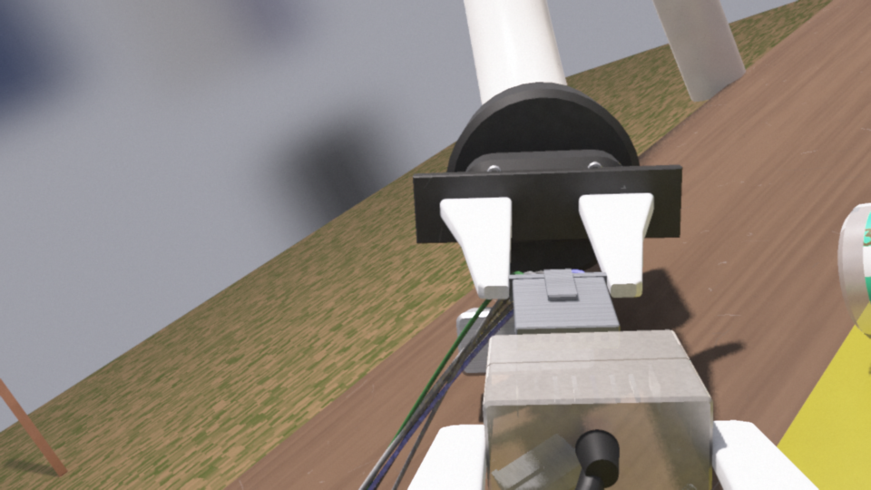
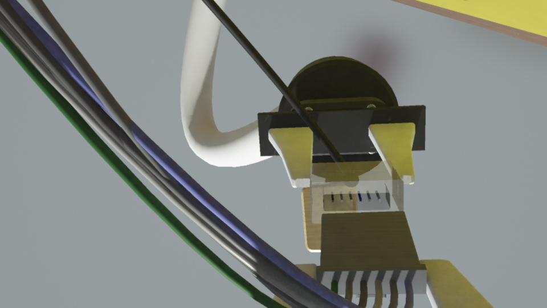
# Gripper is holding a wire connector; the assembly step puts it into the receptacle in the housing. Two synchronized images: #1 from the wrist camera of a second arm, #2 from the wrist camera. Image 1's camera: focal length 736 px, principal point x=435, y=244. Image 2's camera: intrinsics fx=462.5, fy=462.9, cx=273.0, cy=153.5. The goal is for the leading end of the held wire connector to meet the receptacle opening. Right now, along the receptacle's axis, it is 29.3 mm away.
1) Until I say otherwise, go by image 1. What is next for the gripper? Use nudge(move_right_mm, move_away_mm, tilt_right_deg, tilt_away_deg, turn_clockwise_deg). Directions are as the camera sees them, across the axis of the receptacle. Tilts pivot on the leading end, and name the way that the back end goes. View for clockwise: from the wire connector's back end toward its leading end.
nudge(1.4, -5.4, 0, 8, 1)
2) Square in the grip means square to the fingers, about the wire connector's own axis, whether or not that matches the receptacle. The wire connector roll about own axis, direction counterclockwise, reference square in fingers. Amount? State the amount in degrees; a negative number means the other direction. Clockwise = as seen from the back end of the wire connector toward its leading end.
0
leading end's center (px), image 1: x=567, y=338
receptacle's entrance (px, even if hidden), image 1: x=582, y=373
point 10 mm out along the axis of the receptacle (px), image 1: x=577, y=349
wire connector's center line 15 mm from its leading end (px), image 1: x=561, y=304
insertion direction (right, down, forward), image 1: [-0.11, 0.25, -0.96]
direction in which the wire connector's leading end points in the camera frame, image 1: [-0.07, 0.39, -0.92]
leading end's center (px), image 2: x=362, y=221
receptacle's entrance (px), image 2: x=356, y=202
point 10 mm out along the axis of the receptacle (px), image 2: x=359, y=213
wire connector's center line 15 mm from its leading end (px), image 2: x=367, y=254
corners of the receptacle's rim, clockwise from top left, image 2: x=322, y=194, x=390, y=192, x=390, y=209, x=323, y=211
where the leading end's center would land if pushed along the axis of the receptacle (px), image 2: x=354, y=185
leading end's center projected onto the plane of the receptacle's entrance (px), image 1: x=579, y=404
